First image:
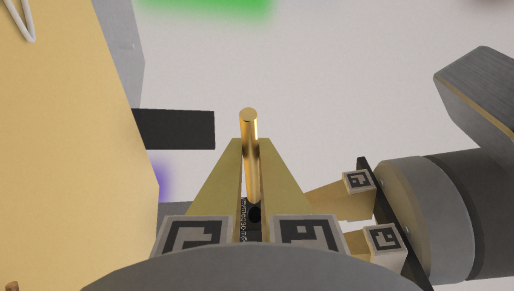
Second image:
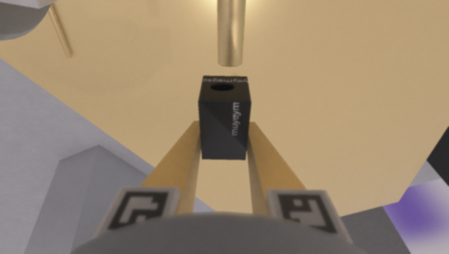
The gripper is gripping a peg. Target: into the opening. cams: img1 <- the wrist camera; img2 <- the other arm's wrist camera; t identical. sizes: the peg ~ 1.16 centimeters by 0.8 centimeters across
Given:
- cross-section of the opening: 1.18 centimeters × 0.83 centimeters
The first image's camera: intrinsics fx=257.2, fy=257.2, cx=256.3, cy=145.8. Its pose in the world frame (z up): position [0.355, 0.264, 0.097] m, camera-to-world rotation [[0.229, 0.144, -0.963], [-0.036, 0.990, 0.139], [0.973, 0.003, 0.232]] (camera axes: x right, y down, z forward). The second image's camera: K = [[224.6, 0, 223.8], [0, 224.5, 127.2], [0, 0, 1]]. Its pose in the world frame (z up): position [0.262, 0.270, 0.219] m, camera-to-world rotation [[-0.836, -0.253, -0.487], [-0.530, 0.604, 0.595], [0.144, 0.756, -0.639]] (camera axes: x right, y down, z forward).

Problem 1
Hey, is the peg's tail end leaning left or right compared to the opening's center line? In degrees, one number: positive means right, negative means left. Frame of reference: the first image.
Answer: +1
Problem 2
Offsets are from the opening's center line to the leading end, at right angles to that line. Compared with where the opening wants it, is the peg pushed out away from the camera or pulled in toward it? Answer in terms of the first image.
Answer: Pushed out
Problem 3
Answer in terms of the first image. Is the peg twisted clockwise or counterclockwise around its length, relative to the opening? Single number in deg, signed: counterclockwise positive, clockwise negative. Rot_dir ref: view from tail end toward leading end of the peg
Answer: +2
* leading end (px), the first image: (253, 195)
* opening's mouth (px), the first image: (254, 213)
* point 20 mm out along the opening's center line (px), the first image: (252, 191)
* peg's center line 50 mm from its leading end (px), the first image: (248, 124)
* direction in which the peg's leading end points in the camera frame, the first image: [0.04, 0.77, 0.64]
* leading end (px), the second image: (230, 63)
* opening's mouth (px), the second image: (222, 86)
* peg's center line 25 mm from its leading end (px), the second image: (231, 2)
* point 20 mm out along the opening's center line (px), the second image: (222, 45)
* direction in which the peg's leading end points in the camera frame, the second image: [0.00, 0.78, 0.63]
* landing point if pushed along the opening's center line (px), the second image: (229, 86)
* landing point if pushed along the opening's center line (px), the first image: (255, 208)
